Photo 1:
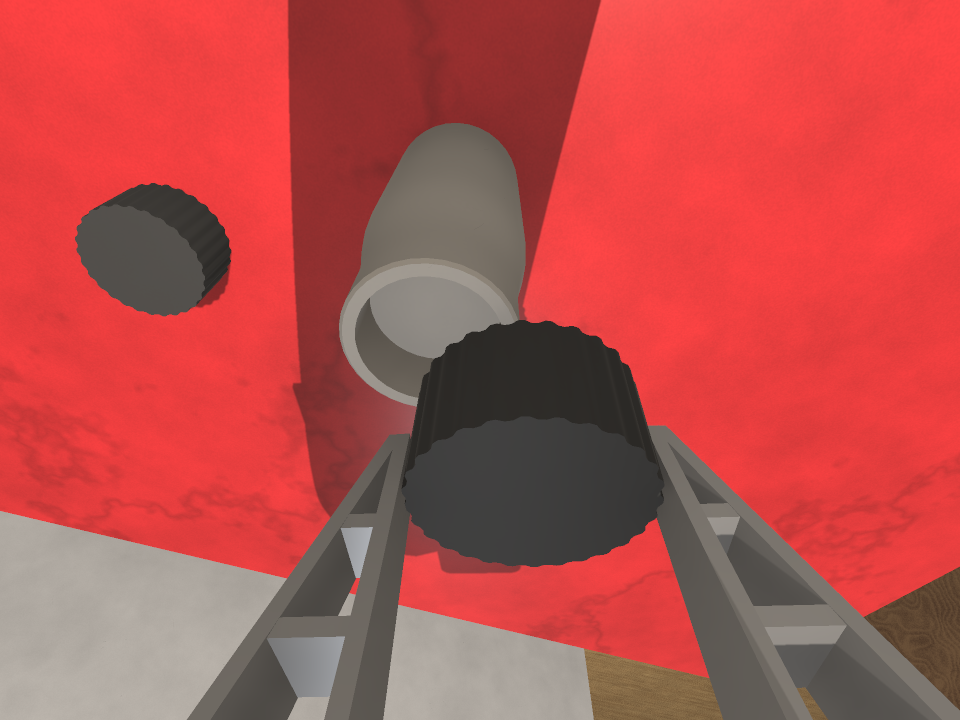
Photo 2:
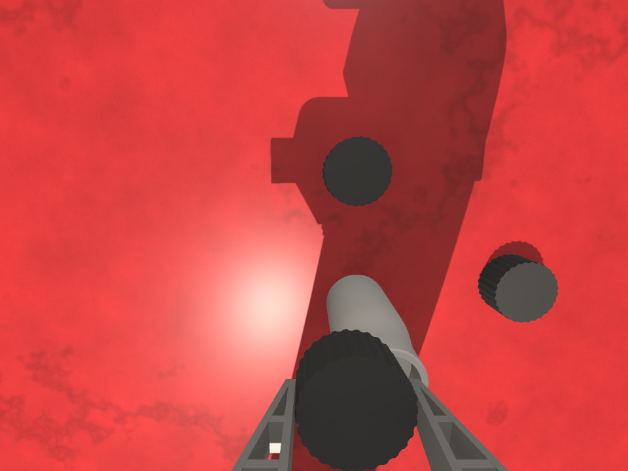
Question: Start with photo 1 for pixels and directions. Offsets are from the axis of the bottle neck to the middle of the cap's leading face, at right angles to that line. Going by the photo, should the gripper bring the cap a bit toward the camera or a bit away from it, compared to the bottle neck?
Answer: A bit toward the camera, 8 mm.
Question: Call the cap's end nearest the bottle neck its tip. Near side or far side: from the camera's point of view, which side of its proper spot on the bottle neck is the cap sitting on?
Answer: Far side
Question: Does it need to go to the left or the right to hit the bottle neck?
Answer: left
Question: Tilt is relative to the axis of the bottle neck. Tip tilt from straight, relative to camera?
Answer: 4° toward the camera.
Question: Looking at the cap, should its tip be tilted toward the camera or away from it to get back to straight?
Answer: away
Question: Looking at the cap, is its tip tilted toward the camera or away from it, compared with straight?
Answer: toward
